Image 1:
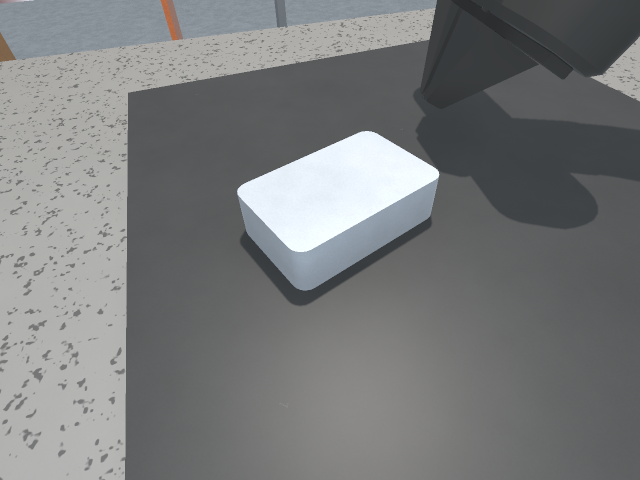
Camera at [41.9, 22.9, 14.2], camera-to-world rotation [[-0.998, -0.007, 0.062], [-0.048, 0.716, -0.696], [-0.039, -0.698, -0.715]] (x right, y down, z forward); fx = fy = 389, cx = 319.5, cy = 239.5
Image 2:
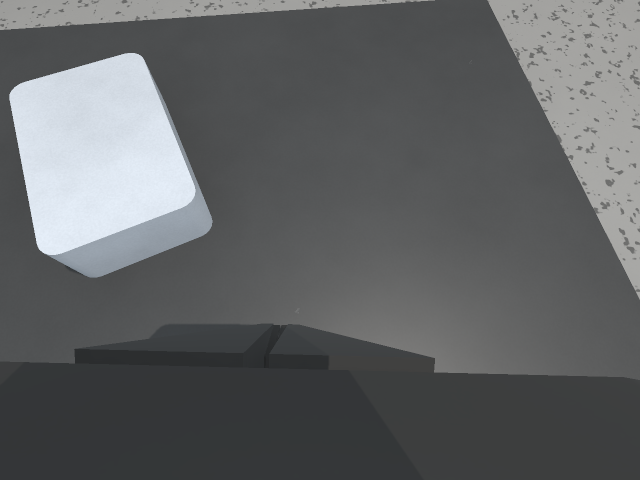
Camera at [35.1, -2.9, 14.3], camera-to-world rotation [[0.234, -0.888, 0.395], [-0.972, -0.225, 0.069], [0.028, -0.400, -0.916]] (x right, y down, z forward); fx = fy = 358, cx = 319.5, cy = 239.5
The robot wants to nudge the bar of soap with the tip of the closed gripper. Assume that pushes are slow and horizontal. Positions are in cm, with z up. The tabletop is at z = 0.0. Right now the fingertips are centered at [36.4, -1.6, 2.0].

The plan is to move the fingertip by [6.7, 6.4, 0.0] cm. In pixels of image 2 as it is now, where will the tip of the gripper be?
[176, 145]

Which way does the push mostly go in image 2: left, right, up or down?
up

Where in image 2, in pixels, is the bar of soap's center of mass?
[113, 159]

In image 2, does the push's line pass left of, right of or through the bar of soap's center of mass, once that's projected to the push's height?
Right of it

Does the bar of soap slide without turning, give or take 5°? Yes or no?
No
